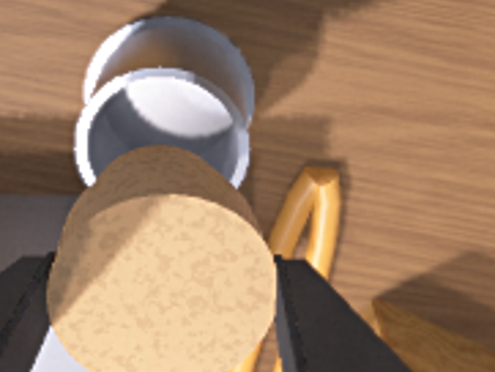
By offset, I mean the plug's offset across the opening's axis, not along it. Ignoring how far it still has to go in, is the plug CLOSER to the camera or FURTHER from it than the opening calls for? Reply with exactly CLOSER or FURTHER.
CLOSER
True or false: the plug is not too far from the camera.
True
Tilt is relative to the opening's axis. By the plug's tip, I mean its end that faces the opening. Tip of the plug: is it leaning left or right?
Left.
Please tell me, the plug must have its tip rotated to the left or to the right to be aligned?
To the right.
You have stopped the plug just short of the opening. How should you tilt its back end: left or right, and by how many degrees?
Left, 5.5°
